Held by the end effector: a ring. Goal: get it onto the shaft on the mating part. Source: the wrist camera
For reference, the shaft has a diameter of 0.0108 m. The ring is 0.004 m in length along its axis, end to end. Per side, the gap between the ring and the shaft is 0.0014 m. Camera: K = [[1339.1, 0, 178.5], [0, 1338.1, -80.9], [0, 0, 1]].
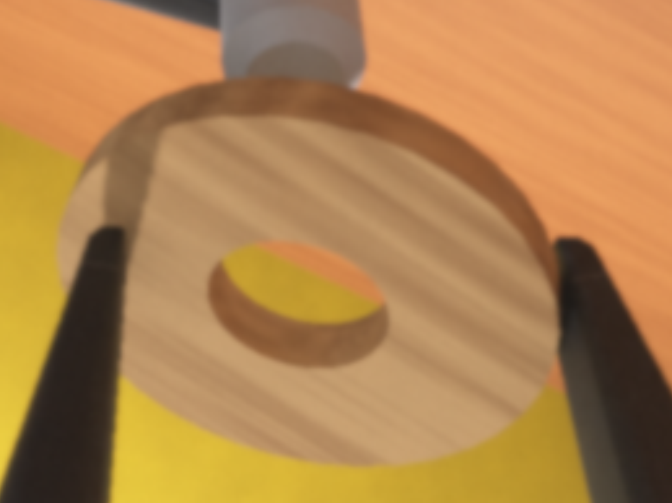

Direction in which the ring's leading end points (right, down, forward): [0.24, -0.55, 0.80]
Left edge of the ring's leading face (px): [77, 234]
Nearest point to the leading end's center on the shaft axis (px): [297, 127]
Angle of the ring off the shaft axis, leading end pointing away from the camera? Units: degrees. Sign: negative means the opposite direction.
+2
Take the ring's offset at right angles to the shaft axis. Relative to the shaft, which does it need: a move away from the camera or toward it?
toward
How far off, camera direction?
14.2 mm too far from the camera.
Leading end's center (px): [306, 262]
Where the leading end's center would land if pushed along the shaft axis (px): [303, 212]
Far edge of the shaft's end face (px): [297, 114]
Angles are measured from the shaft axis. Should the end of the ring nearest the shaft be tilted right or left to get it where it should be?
left
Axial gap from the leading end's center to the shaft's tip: 0.0050 m
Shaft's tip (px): [294, 78]
